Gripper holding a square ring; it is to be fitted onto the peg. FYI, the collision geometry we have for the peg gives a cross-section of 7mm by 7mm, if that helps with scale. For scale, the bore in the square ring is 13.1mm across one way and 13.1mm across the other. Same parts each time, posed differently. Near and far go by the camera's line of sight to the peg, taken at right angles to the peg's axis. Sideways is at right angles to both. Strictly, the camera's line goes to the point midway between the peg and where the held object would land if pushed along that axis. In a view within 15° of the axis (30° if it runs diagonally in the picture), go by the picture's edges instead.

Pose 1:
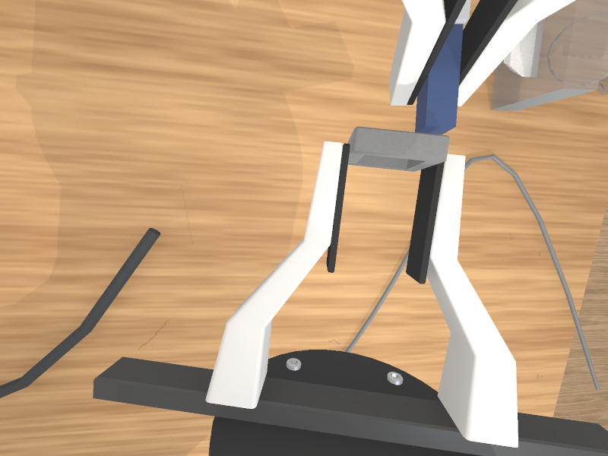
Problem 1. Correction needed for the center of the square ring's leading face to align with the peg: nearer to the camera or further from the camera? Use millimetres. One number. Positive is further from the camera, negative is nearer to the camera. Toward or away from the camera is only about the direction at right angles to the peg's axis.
6.9
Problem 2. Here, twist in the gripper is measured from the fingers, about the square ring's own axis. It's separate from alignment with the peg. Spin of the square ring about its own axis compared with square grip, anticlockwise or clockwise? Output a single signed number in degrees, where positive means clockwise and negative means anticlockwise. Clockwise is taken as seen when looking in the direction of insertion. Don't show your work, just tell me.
0.0
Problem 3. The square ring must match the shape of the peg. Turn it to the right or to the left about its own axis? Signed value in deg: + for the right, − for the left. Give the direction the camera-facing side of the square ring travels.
0.0
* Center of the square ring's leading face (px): x=390, y=141

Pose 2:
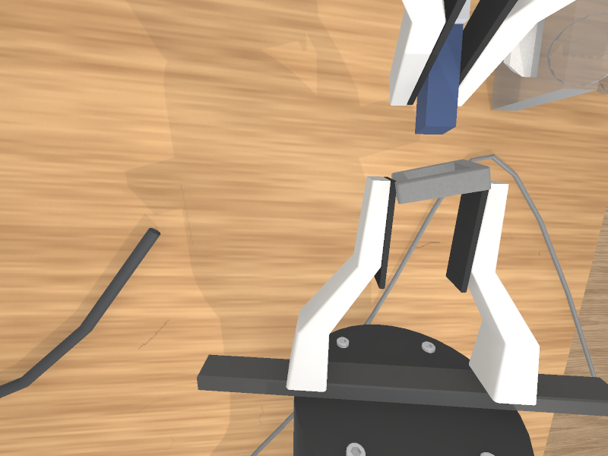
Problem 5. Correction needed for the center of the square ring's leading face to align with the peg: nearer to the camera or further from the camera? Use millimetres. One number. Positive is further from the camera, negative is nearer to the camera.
-1.4
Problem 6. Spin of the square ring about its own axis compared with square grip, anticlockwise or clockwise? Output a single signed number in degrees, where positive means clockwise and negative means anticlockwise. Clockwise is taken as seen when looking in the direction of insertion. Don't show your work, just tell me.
-10.7
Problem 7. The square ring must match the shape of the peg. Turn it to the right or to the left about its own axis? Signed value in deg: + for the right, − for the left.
12.2
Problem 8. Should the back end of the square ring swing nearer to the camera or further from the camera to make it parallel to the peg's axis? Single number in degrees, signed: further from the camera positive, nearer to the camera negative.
-16.5
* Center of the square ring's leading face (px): x=432, y=170

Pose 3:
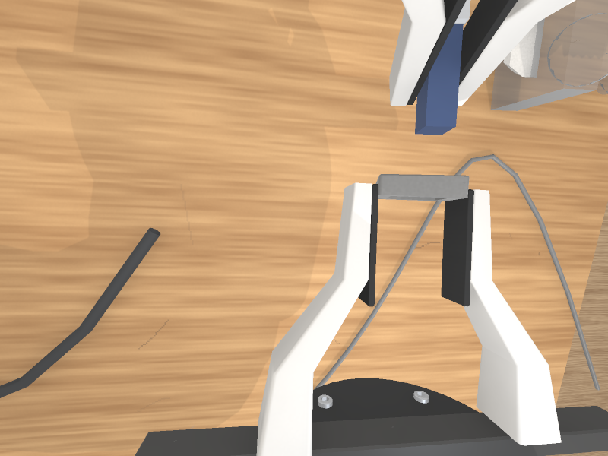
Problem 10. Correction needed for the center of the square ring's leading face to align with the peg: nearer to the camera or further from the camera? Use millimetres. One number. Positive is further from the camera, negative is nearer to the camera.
-1.7
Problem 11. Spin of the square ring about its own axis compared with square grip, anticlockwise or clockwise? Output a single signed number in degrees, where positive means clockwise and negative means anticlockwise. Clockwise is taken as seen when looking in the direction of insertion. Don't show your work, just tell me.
-19.6
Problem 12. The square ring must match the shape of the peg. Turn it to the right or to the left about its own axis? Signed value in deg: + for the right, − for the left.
9.6
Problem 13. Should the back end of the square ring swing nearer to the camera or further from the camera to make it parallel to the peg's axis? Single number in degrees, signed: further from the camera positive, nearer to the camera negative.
1.0
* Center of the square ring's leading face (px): x=415, y=179

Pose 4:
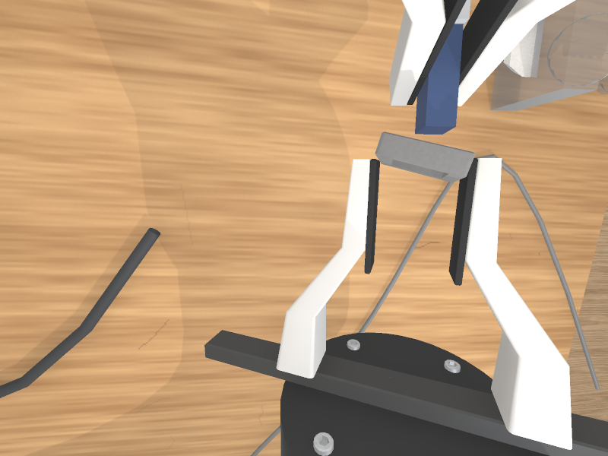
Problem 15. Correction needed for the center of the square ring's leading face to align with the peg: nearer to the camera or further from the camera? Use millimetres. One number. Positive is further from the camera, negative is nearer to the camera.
2.4
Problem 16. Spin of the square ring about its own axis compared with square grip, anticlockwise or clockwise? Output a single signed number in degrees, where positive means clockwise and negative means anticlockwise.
-0.3
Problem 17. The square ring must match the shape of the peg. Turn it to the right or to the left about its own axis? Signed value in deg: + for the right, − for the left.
17.1
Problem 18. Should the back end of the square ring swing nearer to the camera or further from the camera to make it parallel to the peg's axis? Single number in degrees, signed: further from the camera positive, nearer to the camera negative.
-0.6
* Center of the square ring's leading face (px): x=424, y=149

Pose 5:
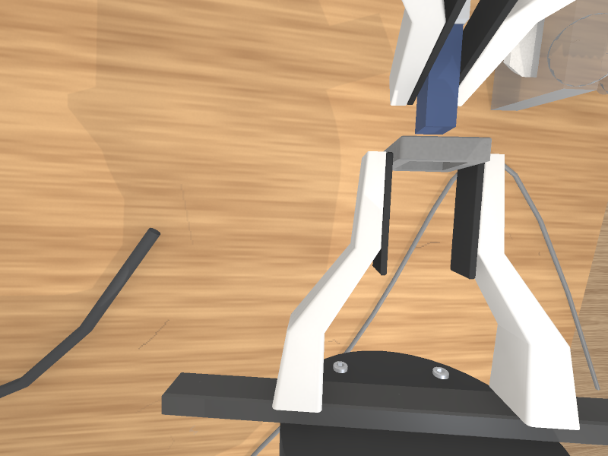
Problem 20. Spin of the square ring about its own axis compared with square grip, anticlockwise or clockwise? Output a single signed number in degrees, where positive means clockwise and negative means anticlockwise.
0.0
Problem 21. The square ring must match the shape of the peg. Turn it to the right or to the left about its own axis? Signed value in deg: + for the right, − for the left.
0.0
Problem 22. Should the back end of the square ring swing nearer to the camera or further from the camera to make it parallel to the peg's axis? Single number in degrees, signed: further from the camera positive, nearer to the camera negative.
0.0
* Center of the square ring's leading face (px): x=428, y=146

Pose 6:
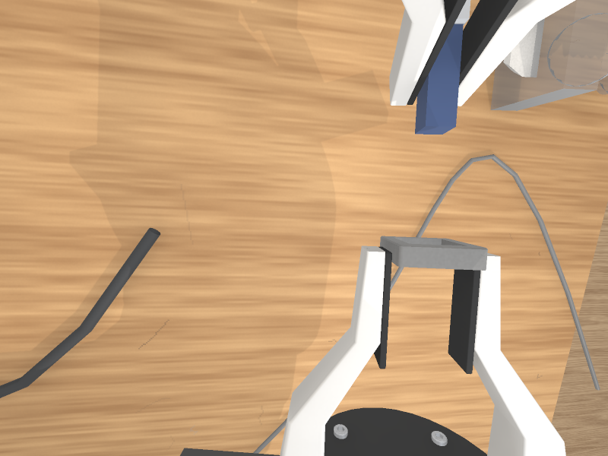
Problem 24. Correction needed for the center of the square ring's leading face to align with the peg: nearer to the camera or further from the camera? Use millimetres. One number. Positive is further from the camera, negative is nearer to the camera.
0.0
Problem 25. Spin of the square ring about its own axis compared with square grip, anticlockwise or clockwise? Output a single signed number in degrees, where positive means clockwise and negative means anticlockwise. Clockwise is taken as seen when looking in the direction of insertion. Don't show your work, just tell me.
0.0
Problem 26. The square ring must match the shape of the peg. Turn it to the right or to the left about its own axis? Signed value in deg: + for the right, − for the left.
0.0
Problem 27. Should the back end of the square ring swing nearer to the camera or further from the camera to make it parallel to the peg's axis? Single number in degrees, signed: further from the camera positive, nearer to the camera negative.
0.0
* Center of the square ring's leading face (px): x=426, y=241

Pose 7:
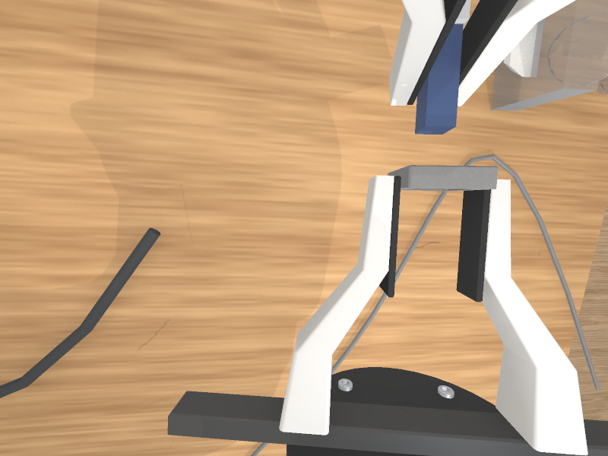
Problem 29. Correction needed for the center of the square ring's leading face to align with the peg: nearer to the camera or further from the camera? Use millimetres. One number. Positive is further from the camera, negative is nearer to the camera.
-1.3
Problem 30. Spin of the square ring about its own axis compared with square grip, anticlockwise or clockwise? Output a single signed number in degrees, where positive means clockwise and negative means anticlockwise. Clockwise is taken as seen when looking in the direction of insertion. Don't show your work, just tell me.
0.0
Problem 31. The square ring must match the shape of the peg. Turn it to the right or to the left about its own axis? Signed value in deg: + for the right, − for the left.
0.0
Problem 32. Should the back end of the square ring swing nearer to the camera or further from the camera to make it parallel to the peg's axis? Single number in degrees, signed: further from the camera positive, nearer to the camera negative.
-2.1
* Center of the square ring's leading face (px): x=435, y=169

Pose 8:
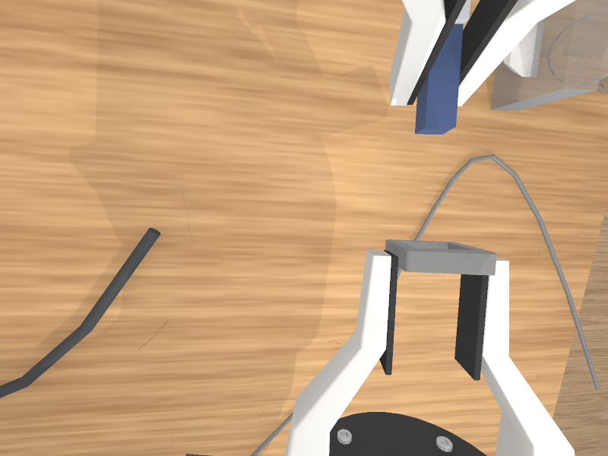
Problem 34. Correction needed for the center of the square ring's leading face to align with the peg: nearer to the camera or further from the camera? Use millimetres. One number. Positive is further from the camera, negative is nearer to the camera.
0.7
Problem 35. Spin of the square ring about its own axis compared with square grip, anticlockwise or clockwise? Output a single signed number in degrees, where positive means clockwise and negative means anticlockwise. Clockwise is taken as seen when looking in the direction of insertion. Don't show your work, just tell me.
0.2
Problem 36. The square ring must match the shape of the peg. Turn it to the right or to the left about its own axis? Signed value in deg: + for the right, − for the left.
0.0
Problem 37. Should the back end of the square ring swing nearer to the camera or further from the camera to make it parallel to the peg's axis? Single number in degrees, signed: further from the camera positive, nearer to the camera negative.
0.0
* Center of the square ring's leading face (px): x=433, y=245
